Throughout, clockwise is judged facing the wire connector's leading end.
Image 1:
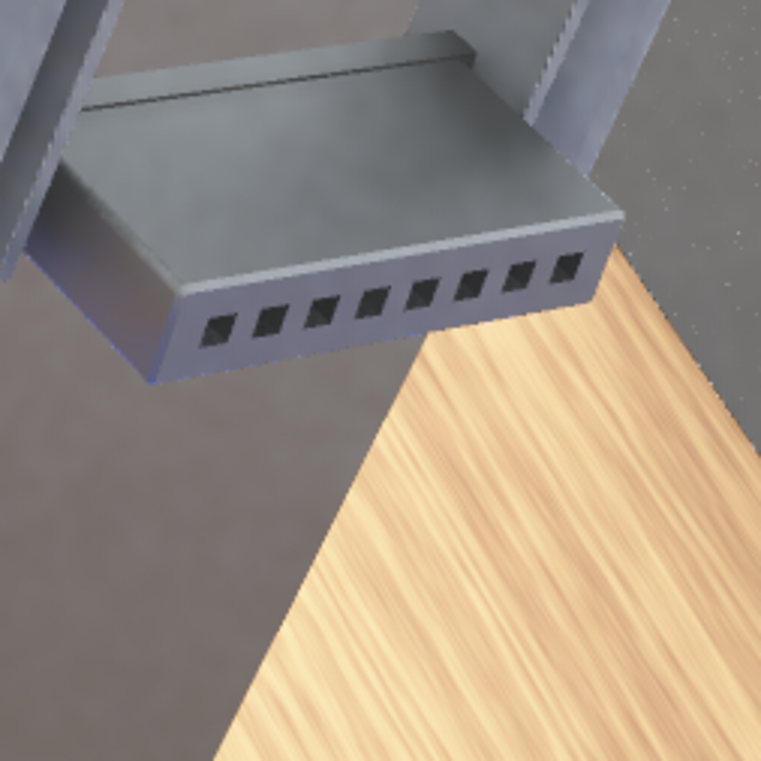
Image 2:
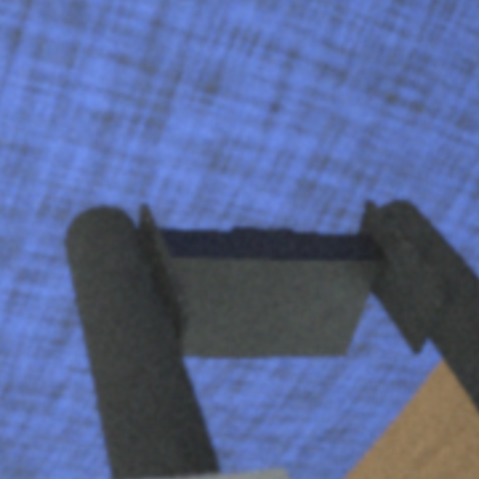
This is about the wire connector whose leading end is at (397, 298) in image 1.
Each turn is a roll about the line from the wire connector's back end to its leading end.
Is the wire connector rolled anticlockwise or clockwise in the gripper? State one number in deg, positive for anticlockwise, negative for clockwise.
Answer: +6
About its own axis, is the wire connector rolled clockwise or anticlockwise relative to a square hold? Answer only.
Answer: Anticlockwise
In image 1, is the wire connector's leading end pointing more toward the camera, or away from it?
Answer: Toward
